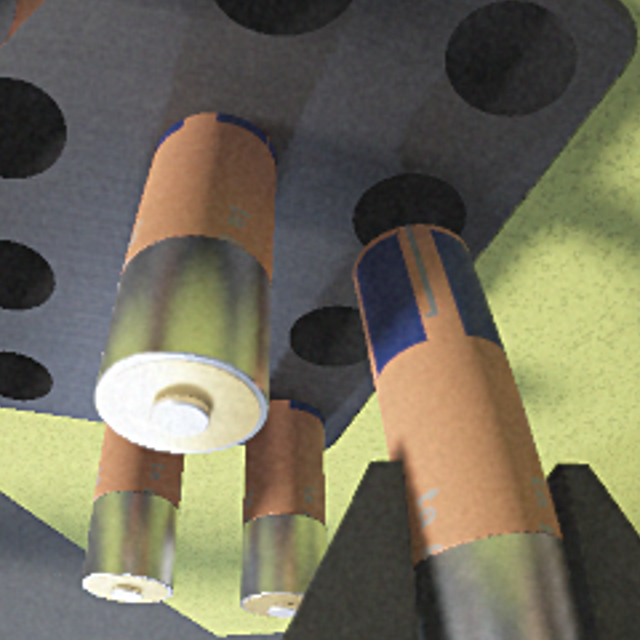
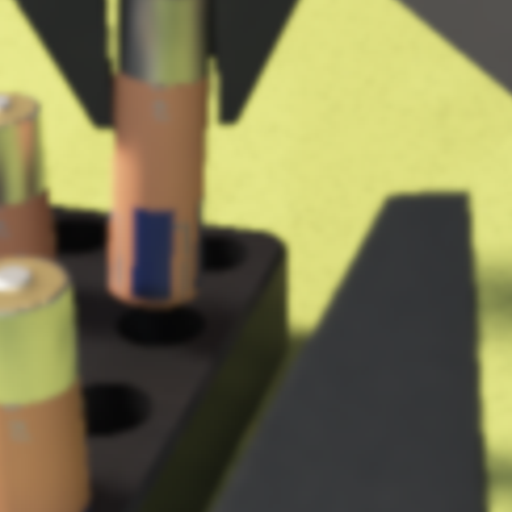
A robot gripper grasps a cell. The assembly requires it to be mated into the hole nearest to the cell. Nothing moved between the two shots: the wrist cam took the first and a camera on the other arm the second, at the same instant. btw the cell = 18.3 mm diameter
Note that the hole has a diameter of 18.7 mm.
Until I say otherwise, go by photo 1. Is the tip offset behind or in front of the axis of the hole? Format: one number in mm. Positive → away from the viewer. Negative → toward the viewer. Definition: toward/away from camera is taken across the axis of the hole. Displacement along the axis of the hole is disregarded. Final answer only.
1.2
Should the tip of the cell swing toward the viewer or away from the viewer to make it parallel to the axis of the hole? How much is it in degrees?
away, 1.5°
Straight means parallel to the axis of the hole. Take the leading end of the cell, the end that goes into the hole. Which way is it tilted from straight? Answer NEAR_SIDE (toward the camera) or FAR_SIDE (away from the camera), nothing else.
NEAR_SIDE
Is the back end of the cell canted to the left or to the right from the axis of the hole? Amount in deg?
right, 4.6°
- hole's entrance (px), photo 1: (409,219)
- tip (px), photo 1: (411,268)
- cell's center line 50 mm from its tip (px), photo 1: (490,582)
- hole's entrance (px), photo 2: (160,324)
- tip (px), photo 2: (154,284)
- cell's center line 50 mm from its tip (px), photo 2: (164,55)
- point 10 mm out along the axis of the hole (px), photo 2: (158,283)
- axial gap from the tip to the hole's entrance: 10.5 mm
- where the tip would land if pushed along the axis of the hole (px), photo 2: (157,328)
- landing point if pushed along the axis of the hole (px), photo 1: (403,226)
